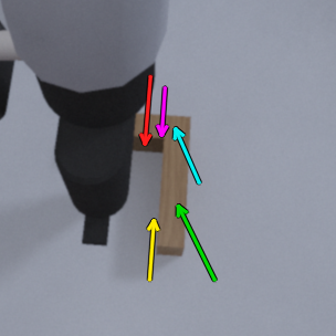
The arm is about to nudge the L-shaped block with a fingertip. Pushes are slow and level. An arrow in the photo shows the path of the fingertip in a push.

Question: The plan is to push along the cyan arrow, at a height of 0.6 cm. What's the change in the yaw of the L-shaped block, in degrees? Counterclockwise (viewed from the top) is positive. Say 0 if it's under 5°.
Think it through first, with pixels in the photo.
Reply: The push goes from [199, 182] to [175, 128].
In the photo, it goes mostly up.
The center of mass is at [158, 166].
The push's line passes right of the center of mass.
Pushing up, right of the center of mass, turns it counterclockwise.
Answer: 8
